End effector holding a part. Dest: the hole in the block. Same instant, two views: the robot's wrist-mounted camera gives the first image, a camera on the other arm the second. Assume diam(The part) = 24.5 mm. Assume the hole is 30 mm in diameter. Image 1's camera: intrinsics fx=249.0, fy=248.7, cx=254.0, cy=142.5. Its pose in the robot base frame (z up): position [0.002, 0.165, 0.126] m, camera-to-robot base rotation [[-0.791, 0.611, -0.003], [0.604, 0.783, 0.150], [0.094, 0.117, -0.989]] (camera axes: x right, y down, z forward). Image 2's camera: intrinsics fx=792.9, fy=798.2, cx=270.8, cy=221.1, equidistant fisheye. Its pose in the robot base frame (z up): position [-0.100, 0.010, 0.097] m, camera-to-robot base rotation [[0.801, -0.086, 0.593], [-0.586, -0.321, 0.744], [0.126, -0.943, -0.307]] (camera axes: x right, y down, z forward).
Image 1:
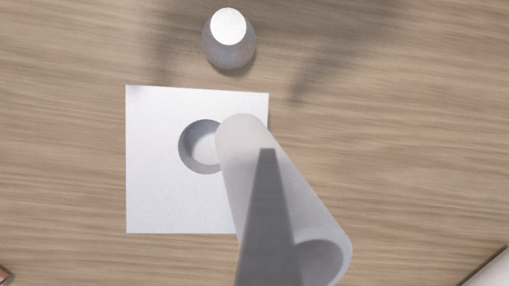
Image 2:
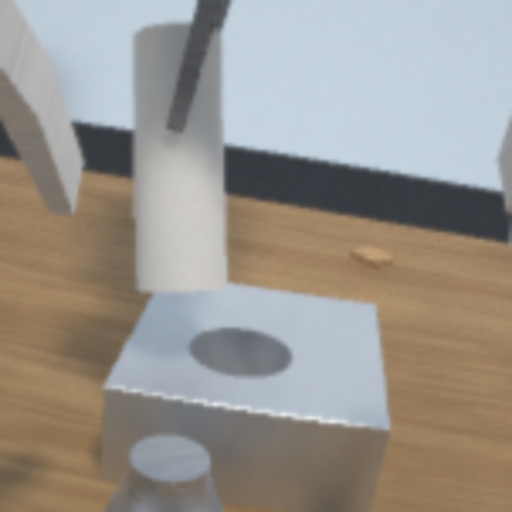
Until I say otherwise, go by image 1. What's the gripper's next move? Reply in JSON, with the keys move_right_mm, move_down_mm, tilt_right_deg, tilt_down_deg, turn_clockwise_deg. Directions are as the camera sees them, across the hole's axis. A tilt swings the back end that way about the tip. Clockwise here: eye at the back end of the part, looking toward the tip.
{"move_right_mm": -17.9, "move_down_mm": 6.6, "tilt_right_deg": -9, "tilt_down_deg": -19, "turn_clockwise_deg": 0}
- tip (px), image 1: (241, 138)
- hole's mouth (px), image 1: (206, 147)
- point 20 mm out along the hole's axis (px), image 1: (202, 153)
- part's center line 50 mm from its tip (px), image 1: (275, 211)
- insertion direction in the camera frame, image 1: [-0.09, -0.12, 0.99]
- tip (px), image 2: (182, 288)
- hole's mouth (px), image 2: (240, 351)
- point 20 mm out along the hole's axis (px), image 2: (248, 287)
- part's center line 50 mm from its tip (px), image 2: (177, 103)
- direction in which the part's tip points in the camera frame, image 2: [0.03, 1.00, -0.02]
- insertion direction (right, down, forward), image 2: [-0.13, 0.94, 0.31]
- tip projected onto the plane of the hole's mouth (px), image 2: (176, 353)
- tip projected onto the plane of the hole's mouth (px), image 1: (239, 134)
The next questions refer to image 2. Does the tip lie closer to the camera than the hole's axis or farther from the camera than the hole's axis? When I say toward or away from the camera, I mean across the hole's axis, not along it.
closer
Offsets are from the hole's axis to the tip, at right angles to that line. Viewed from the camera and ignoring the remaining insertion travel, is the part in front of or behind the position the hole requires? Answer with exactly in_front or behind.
in_front
